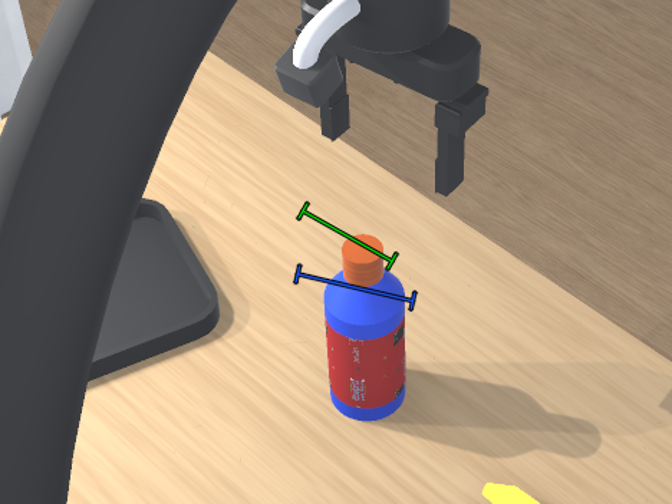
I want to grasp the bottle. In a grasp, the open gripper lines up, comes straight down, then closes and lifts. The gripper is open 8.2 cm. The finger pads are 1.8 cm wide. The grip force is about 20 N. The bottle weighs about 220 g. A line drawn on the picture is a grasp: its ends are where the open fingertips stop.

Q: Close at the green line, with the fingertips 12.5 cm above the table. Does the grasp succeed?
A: No.
